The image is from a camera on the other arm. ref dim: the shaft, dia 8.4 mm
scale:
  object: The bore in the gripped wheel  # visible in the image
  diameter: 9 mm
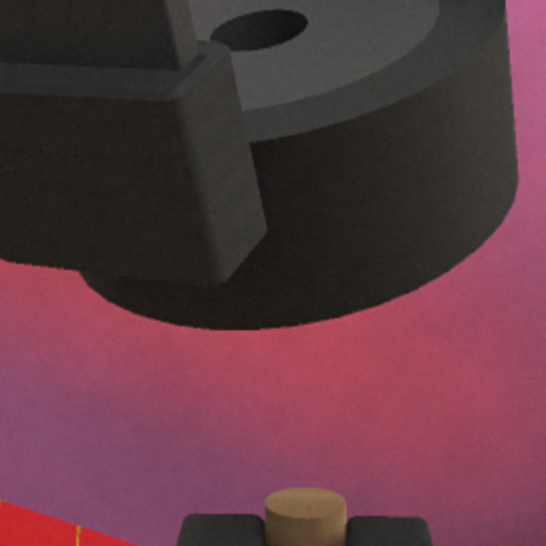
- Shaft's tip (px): (305, 502)
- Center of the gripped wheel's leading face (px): (292, 203)
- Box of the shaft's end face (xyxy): [265, 487, 346, 518]
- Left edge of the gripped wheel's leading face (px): (75, 234)
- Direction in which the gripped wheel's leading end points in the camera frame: [0.16, 0.79, 0.59]
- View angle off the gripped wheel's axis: 61°
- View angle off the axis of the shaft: 68°
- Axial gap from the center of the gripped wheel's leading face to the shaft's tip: 30.5 mm
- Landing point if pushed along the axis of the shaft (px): (289, 493)

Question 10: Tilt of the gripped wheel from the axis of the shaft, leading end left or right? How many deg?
10° right

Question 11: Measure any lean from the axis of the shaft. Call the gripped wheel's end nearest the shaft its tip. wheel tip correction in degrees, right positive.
-10

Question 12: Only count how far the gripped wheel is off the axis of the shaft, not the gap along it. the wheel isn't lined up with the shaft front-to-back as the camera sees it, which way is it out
back, away from the camera

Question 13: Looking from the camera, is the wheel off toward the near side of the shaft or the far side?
Far side

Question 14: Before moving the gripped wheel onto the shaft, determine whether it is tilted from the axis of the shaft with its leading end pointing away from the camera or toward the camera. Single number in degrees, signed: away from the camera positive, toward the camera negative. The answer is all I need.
20

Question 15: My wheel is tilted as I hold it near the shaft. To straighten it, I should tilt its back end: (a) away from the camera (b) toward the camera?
a
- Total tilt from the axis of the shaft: 22°
